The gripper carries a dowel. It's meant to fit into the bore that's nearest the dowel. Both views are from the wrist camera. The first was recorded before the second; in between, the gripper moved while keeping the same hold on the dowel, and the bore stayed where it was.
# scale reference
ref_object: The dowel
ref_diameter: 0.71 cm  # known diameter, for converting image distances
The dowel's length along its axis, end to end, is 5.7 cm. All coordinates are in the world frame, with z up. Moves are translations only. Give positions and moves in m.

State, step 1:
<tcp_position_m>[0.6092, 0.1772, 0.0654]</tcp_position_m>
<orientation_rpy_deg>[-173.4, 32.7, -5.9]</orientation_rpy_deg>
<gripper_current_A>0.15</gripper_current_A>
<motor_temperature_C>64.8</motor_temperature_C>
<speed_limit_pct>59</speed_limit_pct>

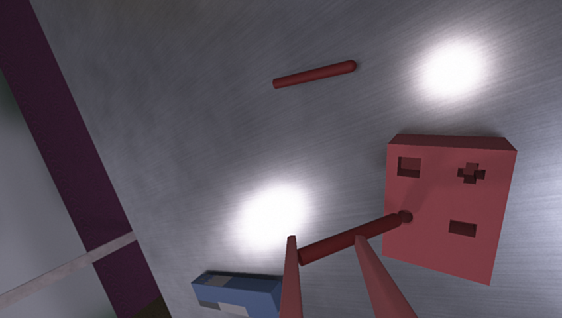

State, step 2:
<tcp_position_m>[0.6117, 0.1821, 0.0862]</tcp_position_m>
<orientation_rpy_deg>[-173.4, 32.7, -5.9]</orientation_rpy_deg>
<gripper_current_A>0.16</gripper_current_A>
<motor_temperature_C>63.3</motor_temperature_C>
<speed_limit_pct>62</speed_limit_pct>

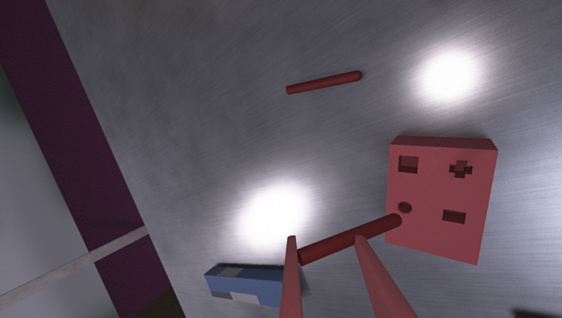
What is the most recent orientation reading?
[-173.4, 32.7, -5.9]

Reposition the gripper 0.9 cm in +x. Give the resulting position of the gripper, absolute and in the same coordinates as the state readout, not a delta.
[0.6207, 0.1821, 0.0862]
